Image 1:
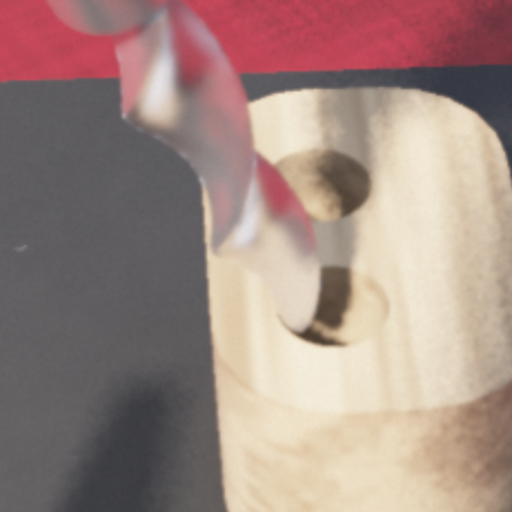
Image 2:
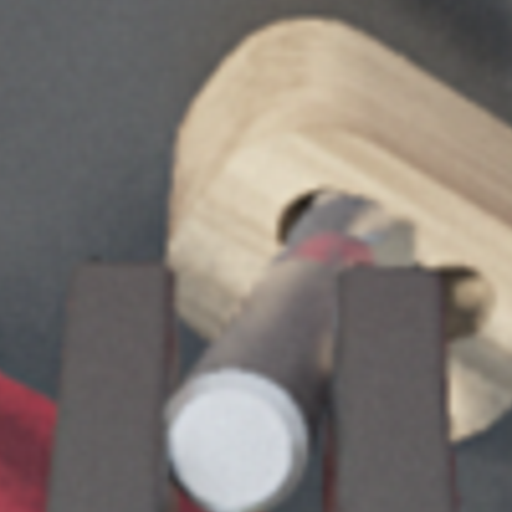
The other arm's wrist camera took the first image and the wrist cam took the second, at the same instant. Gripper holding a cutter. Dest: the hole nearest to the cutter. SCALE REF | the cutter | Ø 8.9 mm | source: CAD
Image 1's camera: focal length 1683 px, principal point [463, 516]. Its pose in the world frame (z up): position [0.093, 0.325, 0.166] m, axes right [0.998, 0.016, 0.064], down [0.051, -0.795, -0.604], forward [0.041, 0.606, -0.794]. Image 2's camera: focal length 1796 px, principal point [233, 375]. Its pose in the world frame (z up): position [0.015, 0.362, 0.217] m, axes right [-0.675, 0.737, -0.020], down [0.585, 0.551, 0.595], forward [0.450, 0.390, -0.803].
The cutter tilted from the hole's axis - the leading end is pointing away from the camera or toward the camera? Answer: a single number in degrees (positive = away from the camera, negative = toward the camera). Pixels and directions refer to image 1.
20

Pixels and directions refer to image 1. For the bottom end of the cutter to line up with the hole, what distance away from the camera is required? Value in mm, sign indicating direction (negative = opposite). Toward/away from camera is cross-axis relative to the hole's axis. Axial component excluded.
-0.6

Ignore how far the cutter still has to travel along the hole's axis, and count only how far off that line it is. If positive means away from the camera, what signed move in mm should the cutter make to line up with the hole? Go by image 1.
-0.6 mm

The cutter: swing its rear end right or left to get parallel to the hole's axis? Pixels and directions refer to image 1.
right

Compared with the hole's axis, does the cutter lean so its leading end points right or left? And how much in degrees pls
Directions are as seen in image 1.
right, 13°
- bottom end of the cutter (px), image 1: [292, 289]
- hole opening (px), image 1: [333, 306]
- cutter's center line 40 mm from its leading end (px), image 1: [156, 53]
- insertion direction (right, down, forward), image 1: [-0.06, 0.60, 0.79]
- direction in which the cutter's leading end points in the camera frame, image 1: [0.14, 0.29, 0.95]
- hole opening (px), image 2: [324, 230]
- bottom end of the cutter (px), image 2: [352, 217]
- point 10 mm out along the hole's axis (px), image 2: [326, 281]
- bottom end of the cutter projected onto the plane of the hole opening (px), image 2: [352, 209]
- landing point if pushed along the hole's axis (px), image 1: [292, 301]

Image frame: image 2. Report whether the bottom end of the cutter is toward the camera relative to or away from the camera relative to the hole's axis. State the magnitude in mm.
toward, 2.4 mm

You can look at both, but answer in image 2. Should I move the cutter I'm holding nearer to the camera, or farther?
I should move it farther.
